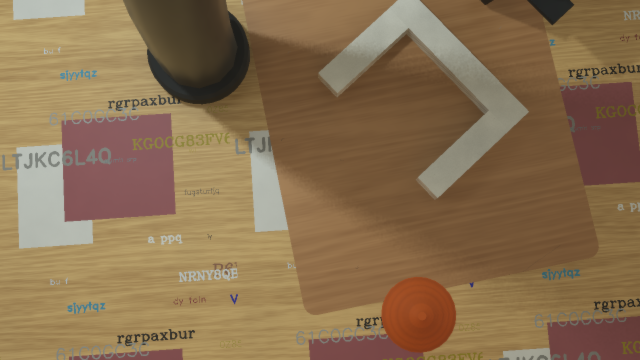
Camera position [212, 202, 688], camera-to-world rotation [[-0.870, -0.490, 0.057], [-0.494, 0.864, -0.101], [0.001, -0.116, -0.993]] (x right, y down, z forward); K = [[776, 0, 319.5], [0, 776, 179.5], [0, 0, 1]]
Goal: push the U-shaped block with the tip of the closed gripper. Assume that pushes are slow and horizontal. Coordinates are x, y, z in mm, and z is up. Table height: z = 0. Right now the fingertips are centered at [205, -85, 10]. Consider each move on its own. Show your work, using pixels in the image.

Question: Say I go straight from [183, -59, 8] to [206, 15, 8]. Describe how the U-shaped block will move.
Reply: Center of mass: [432, 84]
Path: [490, 32] to [428, 90]
Looking along the push, its line passes 1 mm left of the center of mass.
That leaves almost no lever to turn it.
Answer: It slides along with almost no turn.

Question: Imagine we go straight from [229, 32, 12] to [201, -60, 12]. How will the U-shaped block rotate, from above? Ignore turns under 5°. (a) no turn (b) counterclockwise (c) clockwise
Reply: Center of mass: [432, 84]
Path: [397, 92] to [474, 21]
Looking along the push, its line passes 16 mm left of the center of mass.
Pushing on the left turns it clockwise.
Answer: c

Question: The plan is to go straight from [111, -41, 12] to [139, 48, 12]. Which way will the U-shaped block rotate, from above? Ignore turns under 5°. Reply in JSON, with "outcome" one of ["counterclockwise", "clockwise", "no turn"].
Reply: Center of mass: [432, 84]
Path: [553, 87] to [478, 158]
Looking along the push, its line passes 75 mm left of the center of mass.
Pushing on the left turns it clockwise.
Answer: {"outcome": "clockwise"}

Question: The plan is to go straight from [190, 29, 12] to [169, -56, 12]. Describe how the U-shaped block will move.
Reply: Center of mass: [432, 84]
Path: [437, 111] to [503, 41]
Looking along the push, its line passes 20 mm right of the center of mass.
Pushing on the right turns it counterclockwise.
Answer: It slides, and turns counterclockwise by about 20° (seen from above).
